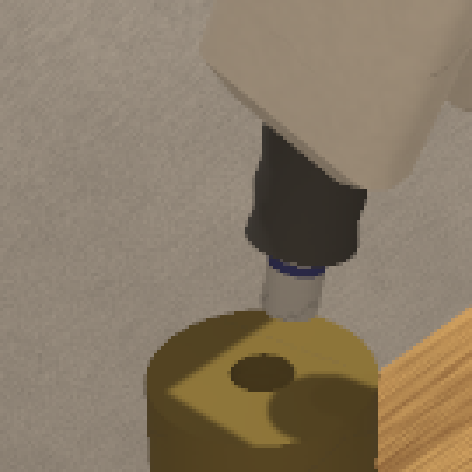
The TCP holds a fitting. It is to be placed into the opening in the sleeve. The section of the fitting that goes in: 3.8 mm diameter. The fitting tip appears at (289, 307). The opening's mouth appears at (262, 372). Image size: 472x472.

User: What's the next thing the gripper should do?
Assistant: Swing the fitting's rear end 10 deg to the left and 3 deg toward the viewer, pivoting on its leading end. Shift the fitting 1.8 mm to the left and 1.4 mm away from the viewer. Then slide it straight in.
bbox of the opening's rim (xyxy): [229, 354, 294, 392]
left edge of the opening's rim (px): (229, 373)
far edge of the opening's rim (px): (262, 353)
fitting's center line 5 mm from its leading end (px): (301, 237)
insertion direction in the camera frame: [0.00, 0.95, 0.30]
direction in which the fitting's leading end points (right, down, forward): [-0.16, 0.95, 0.25]
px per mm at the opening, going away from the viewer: 8.8
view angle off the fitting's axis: 61 deg
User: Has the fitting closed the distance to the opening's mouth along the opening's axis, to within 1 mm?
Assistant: no
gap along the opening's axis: 5.8 mm
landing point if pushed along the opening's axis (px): (289, 384)
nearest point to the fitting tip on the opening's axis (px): (261, 296)
